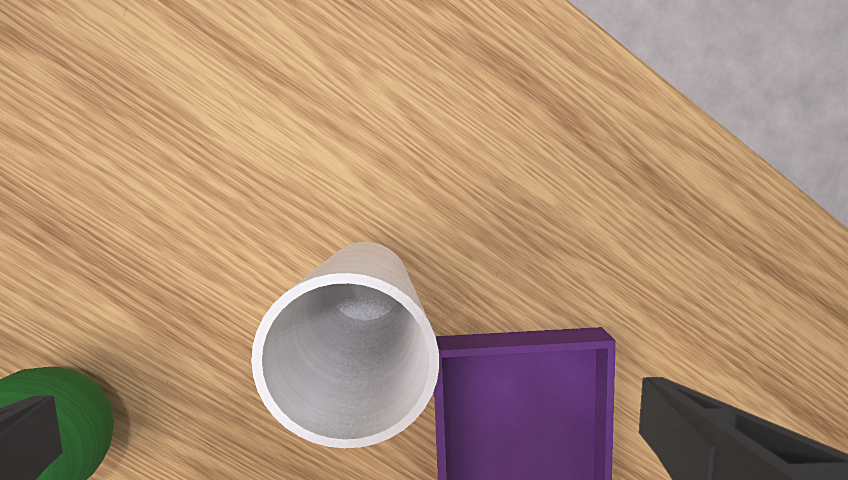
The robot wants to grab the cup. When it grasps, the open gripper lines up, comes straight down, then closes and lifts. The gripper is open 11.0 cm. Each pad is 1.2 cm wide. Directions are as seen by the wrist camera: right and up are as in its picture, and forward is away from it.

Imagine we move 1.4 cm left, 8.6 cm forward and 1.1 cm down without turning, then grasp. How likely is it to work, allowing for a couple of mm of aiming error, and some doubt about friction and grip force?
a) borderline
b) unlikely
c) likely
a

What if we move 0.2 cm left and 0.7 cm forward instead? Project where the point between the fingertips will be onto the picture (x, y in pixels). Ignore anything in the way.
(348, 403)

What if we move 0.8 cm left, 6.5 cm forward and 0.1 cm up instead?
(356, 343)

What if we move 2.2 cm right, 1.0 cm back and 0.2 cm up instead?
(478, 419)

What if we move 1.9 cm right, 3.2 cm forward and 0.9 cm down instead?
(448, 411)

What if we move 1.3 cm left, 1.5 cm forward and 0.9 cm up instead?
(303, 351)
